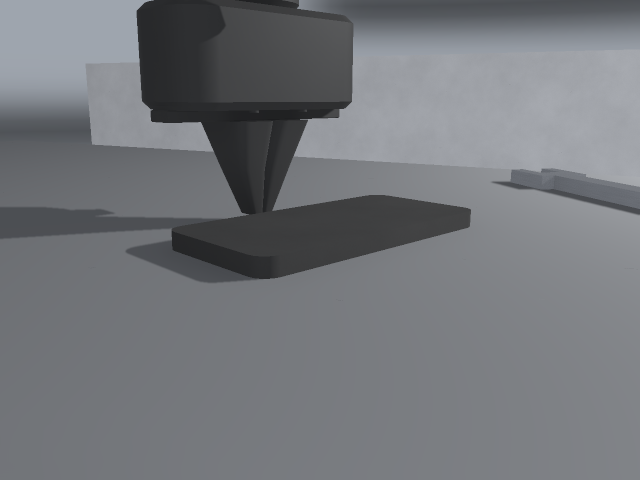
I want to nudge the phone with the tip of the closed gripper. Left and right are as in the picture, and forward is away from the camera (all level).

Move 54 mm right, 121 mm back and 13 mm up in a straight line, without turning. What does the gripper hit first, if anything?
The phone
